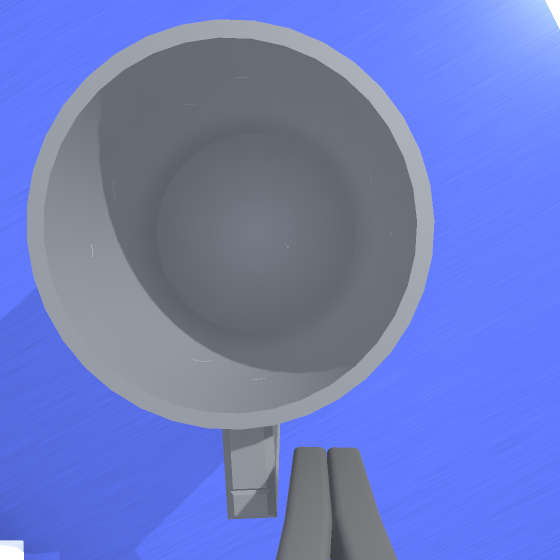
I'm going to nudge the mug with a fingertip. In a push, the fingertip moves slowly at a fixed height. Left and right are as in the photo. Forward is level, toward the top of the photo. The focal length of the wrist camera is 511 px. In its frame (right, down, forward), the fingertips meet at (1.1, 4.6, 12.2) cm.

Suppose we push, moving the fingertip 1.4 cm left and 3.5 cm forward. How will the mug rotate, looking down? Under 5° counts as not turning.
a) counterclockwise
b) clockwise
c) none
c

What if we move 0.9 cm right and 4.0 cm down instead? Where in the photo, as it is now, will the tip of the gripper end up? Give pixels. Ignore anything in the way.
(342, 416)

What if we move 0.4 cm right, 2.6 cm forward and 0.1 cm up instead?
(345, 367)
